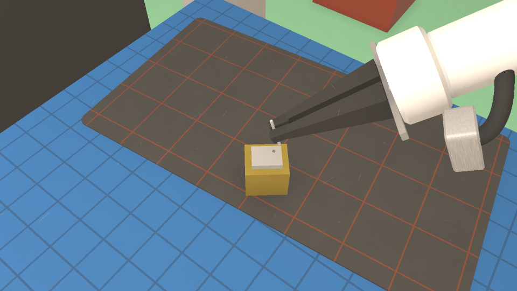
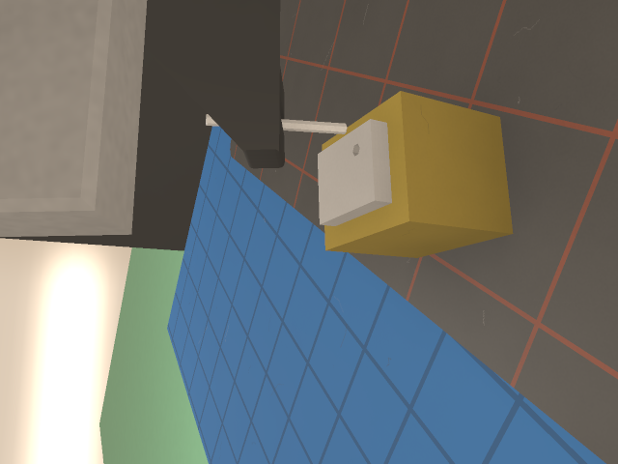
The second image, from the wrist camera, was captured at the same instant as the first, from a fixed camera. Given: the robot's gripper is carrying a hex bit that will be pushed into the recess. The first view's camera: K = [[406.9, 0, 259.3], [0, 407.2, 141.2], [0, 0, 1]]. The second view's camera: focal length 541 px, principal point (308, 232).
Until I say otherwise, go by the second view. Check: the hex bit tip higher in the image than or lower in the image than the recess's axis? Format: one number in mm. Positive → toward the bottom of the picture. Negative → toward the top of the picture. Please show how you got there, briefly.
Tip at (345, 128), recess at (356, 149)
Gap along the axis ≈ 7.5 mm
Pushed straight in, it lands at (366, 133)
Its miss has a component of 18.3 px toward the top of the picture
Scale that way ≈ 3.28 px/mm
Offset = 18.3 / 3.28 = 5.6 mm
So: -5.6
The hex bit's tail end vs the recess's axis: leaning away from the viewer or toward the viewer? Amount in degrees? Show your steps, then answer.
If it were straight, the hex bit would be seen about 60° from end-on
It's seen about 72° from end-on
Its tail end leans 72 - 60 = 12° away from the viewer, so its tip points toward the viewer
So: away, 12°
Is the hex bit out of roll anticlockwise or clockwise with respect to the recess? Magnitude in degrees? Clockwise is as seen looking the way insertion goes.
Can't tell exactly from this view: probably between 12° clockwise and 31° anticlockwise. I'd look again from closer, or from another side.
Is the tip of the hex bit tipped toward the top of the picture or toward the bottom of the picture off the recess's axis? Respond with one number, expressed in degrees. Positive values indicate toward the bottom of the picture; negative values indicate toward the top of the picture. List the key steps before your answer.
Tip at (345, 128)
30 mm back along its center line: (245, 122)
If it were straight, that would be at (252, 109)
The difference has a component of 13.8 px toward the bottom of the picture
At about 3.65 px/mm, that's 13.8 / 3.65 = 3.8 mm
Its tail end leans asin(3.8 / 30) = 7° that way, so its tip points toward the top of the picture
So: -7
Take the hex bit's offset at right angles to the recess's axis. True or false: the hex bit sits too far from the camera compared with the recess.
False
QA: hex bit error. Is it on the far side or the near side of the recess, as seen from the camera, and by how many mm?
Near side, 3.7 mm
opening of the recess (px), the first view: (273, 151)
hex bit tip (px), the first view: (279, 144)
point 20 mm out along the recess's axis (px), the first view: (274, 139)
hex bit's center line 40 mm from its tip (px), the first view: (271, 121)
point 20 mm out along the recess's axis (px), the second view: (299, 139)
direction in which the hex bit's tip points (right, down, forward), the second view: [0.97, 0.01, 0.25]
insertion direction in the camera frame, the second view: [0.88, 0.09, 0.47]
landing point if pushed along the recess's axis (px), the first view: (279, 148)
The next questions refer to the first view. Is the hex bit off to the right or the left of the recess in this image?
The right
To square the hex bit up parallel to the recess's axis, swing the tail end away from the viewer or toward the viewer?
away
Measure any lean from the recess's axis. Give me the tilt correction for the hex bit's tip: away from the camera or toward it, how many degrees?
Toward the camera, 3°
